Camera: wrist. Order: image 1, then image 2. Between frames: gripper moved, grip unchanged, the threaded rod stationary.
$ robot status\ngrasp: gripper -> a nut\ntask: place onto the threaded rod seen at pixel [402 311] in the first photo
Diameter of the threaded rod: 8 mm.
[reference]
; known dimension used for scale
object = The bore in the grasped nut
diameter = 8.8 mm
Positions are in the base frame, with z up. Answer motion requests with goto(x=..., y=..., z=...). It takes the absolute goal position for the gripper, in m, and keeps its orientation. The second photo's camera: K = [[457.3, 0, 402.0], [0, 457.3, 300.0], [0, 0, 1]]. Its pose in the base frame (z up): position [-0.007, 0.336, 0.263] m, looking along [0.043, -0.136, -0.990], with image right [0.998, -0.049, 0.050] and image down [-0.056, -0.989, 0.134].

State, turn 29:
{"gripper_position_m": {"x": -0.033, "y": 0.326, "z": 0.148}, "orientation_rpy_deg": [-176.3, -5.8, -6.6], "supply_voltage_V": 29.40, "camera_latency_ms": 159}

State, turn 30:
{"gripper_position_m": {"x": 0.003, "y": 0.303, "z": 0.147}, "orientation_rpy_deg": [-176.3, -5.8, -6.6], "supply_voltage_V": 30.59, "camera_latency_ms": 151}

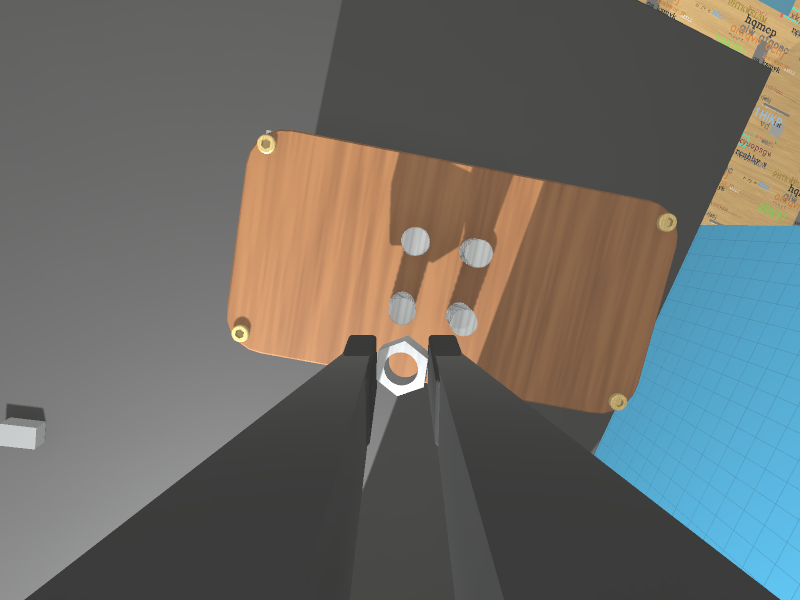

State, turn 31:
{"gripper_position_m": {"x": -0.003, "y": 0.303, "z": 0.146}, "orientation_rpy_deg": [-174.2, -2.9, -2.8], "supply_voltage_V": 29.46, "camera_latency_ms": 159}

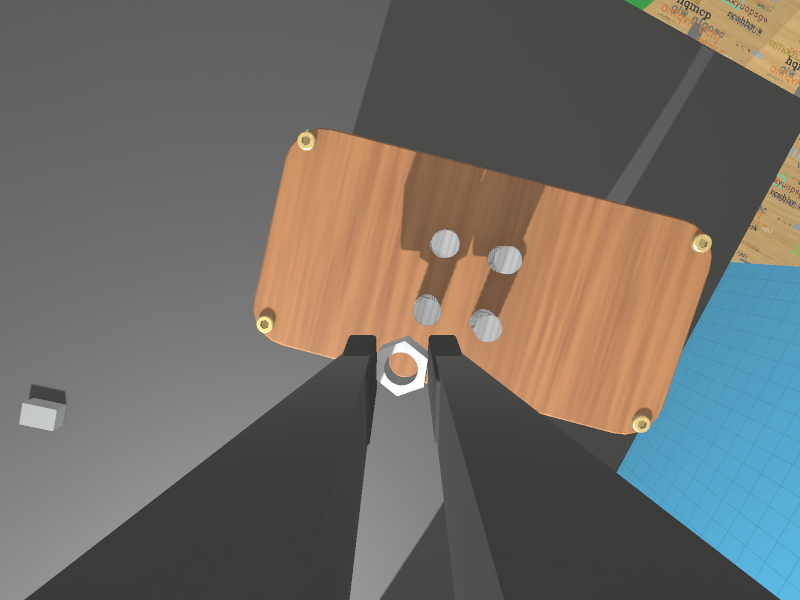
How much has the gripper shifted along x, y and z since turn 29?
{"x": 0.030, "y": -0.023, "z": -0.002}

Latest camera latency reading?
159 ms

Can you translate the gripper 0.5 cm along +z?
goto(x=-0.003, y=0.303, z=0.151)
